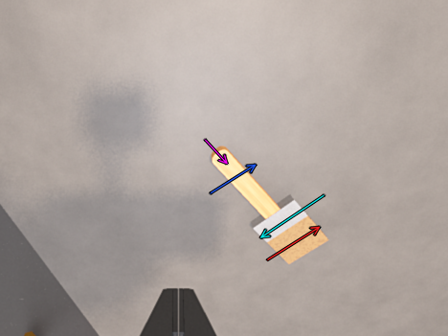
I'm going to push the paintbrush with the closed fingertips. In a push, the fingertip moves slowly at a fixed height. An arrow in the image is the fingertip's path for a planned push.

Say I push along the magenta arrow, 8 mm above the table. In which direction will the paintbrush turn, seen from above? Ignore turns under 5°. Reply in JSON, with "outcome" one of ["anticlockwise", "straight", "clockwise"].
{"outcome": "straight"}
